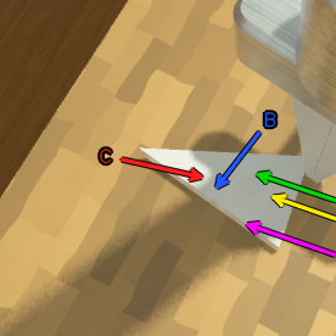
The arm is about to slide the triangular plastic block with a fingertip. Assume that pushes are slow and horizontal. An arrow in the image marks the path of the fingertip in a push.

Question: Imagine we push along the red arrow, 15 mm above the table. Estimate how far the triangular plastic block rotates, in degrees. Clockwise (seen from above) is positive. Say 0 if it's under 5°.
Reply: 17
